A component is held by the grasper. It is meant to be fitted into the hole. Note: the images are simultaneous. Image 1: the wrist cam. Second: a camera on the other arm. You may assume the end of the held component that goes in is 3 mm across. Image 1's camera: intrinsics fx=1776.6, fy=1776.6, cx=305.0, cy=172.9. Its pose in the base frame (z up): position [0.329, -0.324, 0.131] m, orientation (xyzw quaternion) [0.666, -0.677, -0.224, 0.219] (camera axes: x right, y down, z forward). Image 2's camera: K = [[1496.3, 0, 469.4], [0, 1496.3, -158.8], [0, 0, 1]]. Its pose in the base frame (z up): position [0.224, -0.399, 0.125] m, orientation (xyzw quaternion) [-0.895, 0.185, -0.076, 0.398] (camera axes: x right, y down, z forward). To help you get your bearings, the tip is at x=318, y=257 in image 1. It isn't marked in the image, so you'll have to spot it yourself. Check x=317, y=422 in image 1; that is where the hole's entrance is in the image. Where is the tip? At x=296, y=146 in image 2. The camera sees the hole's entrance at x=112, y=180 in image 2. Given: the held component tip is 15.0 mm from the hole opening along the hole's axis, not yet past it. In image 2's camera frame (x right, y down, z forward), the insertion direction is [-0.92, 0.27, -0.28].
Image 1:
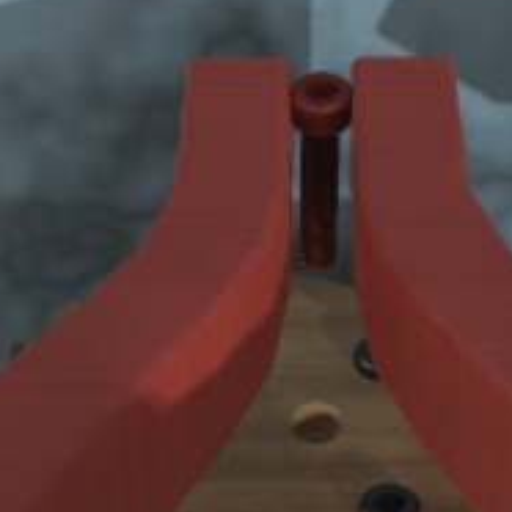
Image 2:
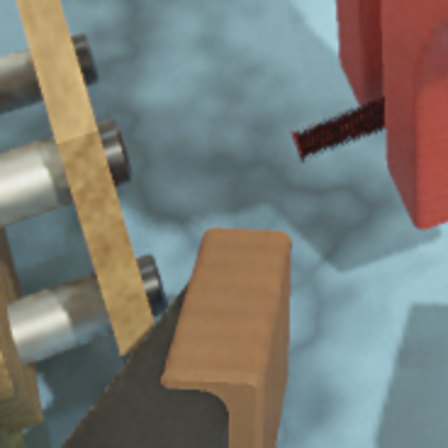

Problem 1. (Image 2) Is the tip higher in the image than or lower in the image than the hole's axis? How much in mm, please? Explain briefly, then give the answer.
Tip at x=296, y=146, hole at x=112, y=180
Gap along the axis ≈ 15.0 mm
Pushed straight in, it lands at x=119, y=207
Its miss has a component of 27.7 px down in the image
Scale that way ≈ 12.59 px/mm
Offset = 27.7 / 12.59 = 2.2 mm
Answer: lower, 2.2 mm
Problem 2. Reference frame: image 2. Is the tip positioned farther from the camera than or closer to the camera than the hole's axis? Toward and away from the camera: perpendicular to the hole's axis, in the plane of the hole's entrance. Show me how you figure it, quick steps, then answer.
Image 2: tip at x=296, y=146, hole at x=112, y=180
Image 1: tip at x=318, y=257, hole at x=317, y=422
Let g be the gap along the axis, d the offset away from image 2's camera, and s the offset downward in image 2
s ≈ 2.2 mm
In image 2 it looks 15.0 mm out along the axis: 1.0 g = 15.0
In image 1 it looks 0.3 mm across the axis (right is positive): -0.59 d + 0.81 s = 0.3
Solving: g = 15.0 mm, d = 2.5 mm
Answer: farther
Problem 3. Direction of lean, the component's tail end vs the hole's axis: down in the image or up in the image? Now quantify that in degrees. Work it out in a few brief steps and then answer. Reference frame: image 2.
Tip at x=296, y=146
10 mm back along its center line: x=407, y=104
If it were straight, that would be at x=407, y=108
The difference has a component of 4.1 px up in the image
At about 11.84 px/mm, that's 4.1 / 11.84 = 0.3 mm
Its tail end leans asin(0.3 / 10) = 2° that way, so its tip points down in the image
Answer: up, 2 degrees
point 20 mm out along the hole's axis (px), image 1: x=313, y=234
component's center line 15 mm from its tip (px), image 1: x=320, y=113
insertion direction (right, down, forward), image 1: [0.02, 0.80, 0.60]
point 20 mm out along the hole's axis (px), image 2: x=348, y=100
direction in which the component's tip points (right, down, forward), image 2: [-0.93, 0.32, -0.20]
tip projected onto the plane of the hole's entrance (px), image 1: x=320, y=395
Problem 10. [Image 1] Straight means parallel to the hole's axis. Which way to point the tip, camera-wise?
Toward the camera.
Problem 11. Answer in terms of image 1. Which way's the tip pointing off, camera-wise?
Away from the camera.
